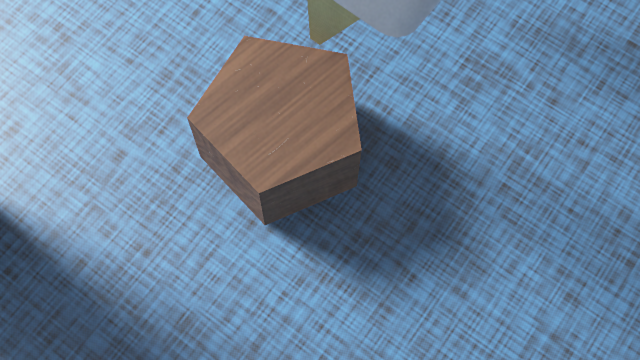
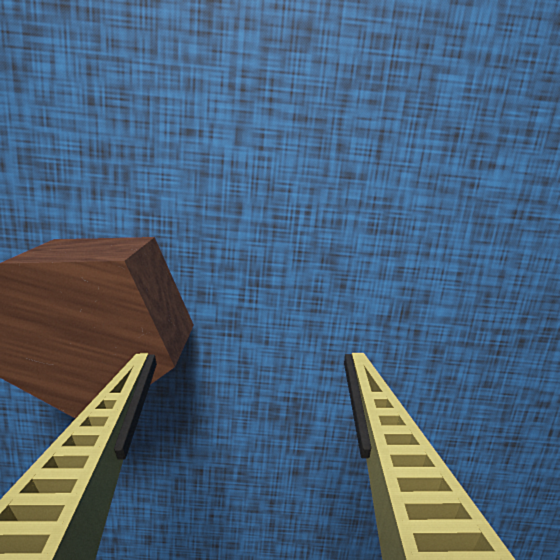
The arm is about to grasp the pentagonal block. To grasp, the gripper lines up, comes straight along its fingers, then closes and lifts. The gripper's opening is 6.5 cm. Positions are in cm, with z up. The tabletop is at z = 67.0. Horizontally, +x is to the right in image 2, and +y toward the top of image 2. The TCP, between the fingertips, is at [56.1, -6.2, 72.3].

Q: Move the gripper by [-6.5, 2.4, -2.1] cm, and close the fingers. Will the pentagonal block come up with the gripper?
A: Yes.
